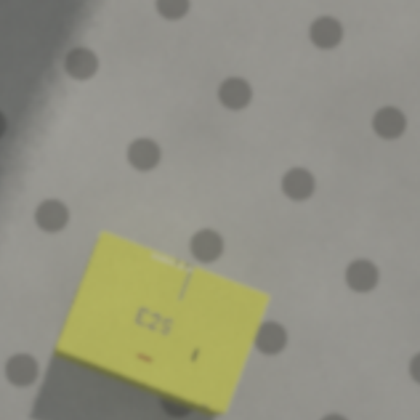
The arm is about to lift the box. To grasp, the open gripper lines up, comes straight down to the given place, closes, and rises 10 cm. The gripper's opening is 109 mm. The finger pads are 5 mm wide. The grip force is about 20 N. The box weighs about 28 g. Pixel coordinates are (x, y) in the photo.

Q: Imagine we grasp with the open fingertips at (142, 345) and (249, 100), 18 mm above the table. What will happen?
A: A finger hits the box on the way in.
